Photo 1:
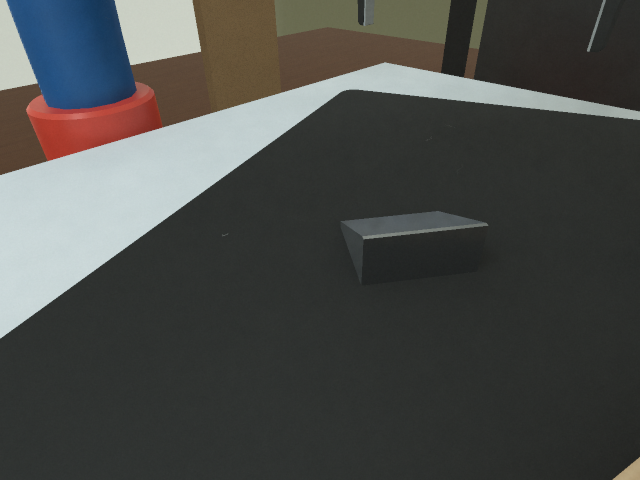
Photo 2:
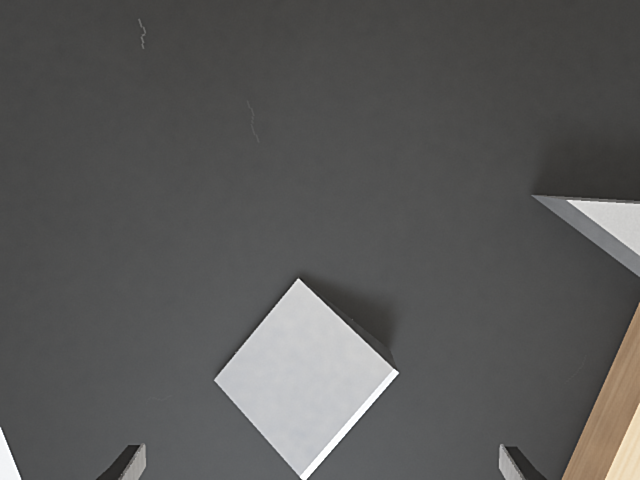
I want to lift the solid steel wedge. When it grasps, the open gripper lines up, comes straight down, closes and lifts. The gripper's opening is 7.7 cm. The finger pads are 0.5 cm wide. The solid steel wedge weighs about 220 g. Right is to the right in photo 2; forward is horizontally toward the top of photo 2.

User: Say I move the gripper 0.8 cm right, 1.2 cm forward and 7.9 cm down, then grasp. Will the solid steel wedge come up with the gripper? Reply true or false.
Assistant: false

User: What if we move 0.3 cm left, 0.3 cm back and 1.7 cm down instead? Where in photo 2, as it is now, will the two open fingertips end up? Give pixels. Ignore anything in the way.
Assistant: (157, 431) and (466, 432)
